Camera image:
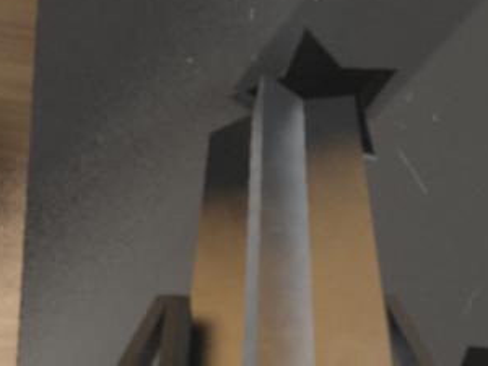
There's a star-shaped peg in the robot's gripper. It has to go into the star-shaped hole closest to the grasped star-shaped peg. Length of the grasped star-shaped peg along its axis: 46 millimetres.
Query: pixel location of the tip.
[288, 133]

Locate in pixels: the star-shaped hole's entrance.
[317, 107]

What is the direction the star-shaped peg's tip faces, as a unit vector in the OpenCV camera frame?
[0.00, -0.47, 0.88]

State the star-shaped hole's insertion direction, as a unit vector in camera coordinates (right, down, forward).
[-0.05, -0.39, 0.92]

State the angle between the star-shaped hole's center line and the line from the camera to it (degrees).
33.0

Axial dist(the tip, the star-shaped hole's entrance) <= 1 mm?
No

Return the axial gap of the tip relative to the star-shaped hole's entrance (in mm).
5

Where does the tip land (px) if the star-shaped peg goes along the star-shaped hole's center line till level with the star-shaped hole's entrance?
[286, 114]

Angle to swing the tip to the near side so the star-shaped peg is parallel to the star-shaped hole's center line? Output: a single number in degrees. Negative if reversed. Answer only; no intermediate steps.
-4.7

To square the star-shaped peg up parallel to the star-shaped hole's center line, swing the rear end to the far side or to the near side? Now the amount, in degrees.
4.7° to the near side

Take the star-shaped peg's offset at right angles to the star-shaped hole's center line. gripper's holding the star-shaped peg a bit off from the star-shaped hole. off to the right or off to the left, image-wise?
to the left

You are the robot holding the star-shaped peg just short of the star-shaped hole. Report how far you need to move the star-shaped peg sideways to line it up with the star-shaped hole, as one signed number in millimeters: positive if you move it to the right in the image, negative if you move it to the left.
+5 mm

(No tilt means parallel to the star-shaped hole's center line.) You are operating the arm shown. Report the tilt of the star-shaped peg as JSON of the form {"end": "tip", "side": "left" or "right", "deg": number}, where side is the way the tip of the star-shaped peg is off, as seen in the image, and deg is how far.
{"end": "tip", "side": "right", "deg": 3.8}

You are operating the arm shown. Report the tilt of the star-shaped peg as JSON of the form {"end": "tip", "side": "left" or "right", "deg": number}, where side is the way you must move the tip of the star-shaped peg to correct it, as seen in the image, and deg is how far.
{"end": "tip", "side": "left", "deg": 3.8}

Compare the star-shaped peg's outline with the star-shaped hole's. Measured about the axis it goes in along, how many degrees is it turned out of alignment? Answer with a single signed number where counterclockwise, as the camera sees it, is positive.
+9.7 degrees

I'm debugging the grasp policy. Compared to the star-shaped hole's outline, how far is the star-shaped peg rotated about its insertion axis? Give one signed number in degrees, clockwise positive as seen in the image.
-9.7°

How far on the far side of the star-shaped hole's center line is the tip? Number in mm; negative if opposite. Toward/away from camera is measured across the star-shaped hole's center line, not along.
0

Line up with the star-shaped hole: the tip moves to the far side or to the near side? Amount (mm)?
0 mm
